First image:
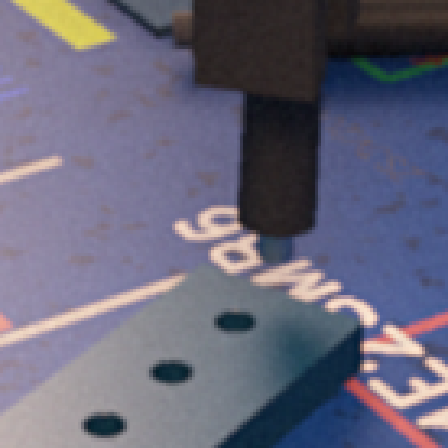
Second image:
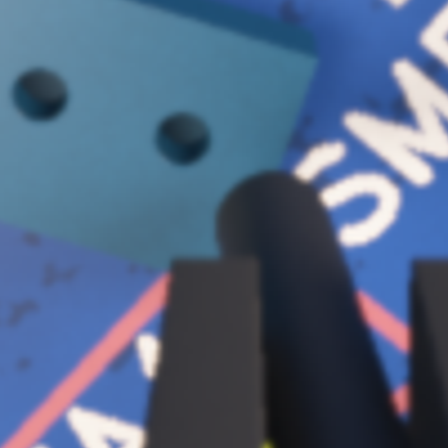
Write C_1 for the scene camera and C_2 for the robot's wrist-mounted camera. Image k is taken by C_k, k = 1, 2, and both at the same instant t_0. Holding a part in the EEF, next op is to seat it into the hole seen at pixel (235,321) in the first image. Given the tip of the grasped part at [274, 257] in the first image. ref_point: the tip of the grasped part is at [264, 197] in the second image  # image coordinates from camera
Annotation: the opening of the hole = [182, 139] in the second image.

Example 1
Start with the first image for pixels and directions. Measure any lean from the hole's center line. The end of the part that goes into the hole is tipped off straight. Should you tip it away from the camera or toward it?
away
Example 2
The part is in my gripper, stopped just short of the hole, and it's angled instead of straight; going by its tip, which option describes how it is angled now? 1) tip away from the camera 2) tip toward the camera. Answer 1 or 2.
2
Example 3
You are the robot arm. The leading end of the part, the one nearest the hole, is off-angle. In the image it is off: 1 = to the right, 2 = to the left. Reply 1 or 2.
2
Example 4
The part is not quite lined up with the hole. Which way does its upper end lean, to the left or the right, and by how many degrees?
To the right, 2°
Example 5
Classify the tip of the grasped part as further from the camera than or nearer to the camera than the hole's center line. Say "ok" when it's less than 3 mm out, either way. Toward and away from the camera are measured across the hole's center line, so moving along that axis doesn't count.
further
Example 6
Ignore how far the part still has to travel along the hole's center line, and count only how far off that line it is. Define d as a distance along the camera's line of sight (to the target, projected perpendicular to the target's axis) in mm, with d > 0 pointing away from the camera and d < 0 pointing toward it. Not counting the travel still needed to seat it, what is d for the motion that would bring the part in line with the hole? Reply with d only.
-6.5
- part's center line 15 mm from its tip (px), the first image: [280, 151]
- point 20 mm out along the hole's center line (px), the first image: [235, 188]
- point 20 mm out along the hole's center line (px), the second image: [176, 239]
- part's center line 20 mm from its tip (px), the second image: [297, 311]
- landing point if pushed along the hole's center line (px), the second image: [262, 170]
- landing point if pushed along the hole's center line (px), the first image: [273, 295]
